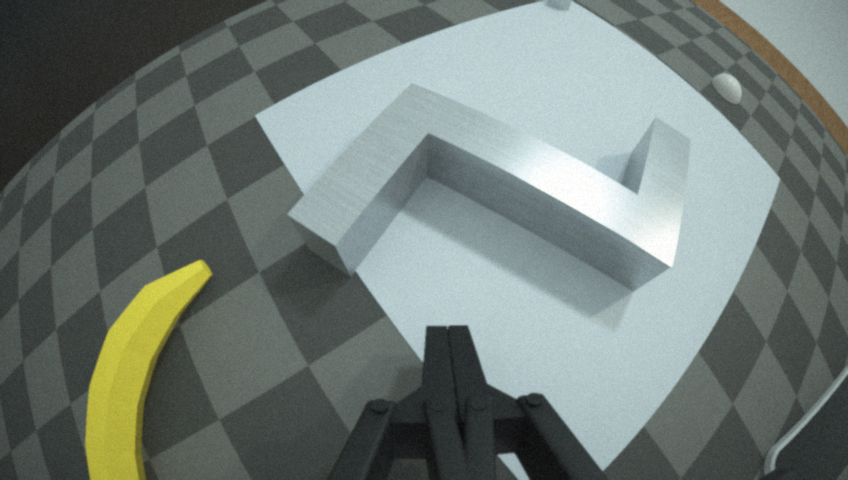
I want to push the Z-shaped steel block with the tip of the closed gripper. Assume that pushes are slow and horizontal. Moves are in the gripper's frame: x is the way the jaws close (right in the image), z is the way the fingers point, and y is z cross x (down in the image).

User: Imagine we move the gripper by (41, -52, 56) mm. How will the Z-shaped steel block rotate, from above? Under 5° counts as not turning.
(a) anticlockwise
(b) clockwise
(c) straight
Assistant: c

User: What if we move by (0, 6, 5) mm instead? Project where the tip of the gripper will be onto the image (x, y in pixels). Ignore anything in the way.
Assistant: (445, 348)

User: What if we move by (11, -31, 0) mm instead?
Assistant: (484, 267)

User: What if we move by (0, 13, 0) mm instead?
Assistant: (445, 369)
